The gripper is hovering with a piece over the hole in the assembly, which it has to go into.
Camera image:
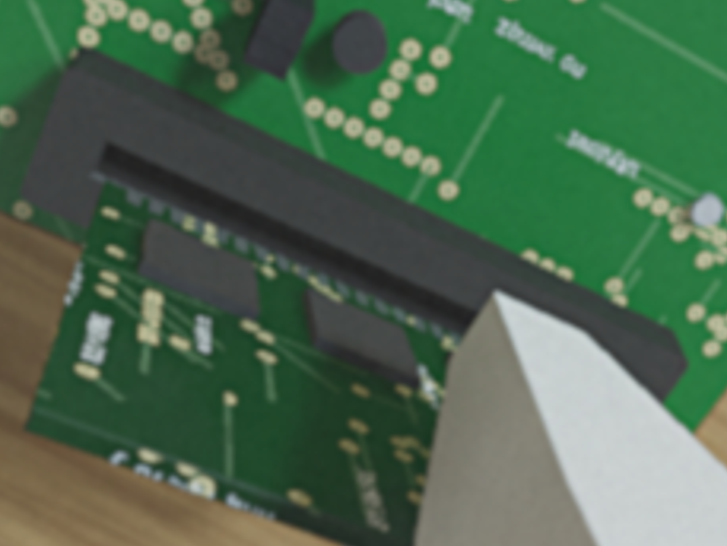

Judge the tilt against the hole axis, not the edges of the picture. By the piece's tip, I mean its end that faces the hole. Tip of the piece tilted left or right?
Left
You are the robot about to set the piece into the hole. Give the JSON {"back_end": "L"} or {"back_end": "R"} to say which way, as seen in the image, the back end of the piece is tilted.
{"back_end": "R"}
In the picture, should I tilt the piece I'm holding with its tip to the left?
No
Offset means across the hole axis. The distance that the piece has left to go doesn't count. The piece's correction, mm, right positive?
-1.9 mm
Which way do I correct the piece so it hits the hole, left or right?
left
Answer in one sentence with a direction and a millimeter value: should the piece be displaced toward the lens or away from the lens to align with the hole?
It should be displaced 2.8 mm away from the lens.
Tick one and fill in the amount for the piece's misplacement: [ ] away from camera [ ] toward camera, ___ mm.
Toward camera, 2.8 mm
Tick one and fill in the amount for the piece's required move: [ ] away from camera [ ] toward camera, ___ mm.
Away from camera, 2.8 mm
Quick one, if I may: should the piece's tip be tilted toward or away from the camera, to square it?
Toward
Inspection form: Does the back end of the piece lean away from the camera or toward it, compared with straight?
The back end leans 9° toward the camera.
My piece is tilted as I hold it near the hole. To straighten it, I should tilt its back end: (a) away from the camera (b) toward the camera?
a
